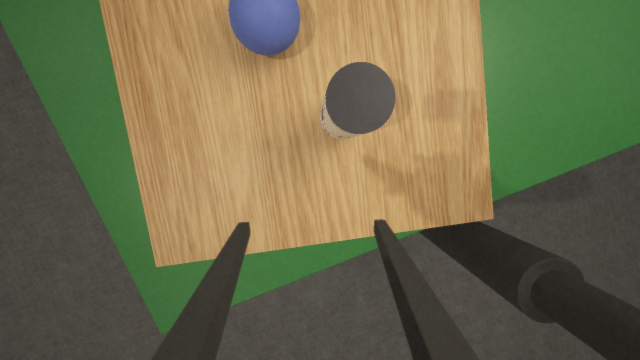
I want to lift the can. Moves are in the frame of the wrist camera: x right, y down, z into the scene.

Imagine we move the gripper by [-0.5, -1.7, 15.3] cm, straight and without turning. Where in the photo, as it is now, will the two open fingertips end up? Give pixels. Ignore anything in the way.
[283, 184] and [339, 183]

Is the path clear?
Yes.
